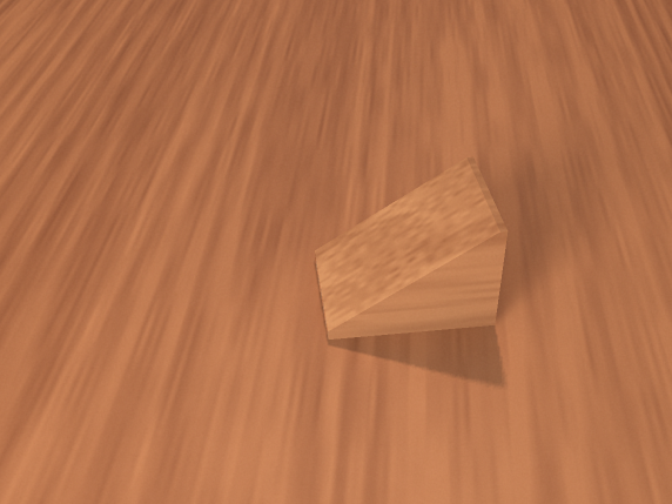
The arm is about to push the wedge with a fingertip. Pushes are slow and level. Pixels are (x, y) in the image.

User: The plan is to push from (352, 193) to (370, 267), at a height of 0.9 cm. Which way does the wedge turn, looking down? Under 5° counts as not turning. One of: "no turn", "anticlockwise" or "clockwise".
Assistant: anticlockwise
